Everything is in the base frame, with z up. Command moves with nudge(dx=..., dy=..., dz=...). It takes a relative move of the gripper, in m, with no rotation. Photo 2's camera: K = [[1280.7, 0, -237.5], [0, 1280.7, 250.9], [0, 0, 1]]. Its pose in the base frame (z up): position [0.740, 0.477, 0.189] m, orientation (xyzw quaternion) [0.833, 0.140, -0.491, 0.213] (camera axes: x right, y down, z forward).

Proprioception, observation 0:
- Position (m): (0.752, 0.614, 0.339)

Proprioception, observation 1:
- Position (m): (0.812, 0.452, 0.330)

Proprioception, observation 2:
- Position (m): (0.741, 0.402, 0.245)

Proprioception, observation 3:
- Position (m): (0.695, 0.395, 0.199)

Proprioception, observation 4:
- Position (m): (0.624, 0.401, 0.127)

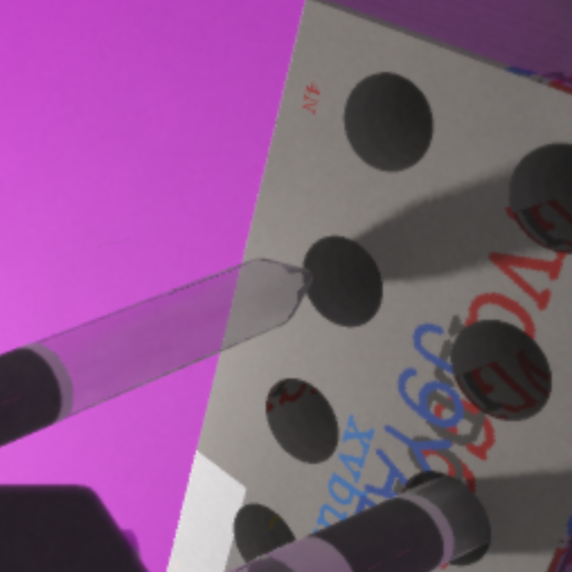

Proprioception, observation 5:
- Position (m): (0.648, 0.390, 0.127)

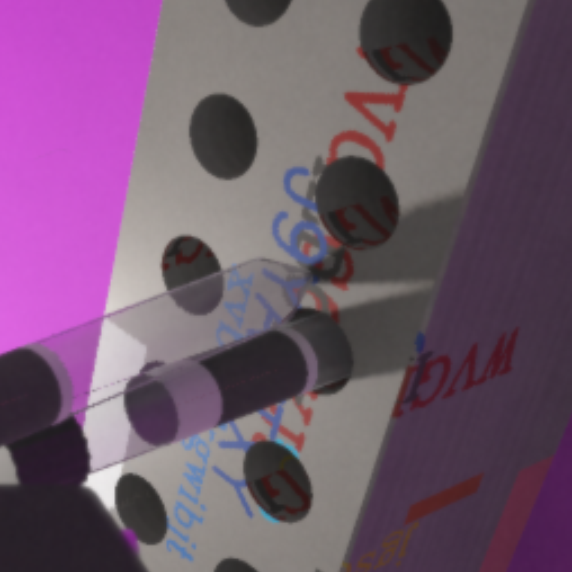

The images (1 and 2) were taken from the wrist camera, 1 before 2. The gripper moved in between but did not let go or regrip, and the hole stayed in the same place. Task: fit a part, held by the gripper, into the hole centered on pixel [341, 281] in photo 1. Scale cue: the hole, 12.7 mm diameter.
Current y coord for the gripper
0.390 m

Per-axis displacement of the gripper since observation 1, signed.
(-0.164, -0.062, -0.203)
